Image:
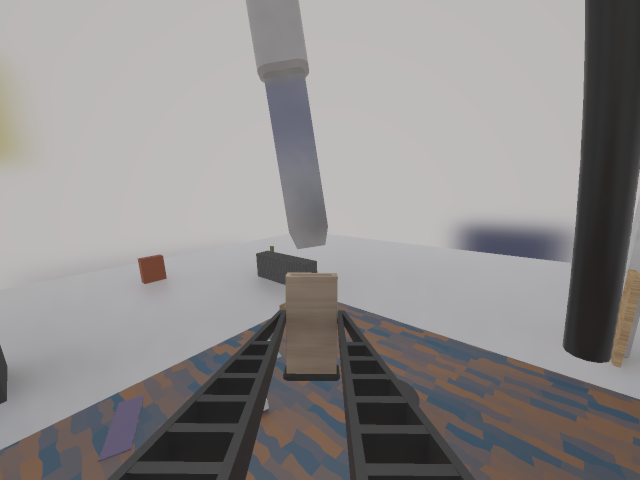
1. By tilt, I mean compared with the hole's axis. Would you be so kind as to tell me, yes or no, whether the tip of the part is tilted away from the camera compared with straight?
No

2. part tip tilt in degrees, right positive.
9
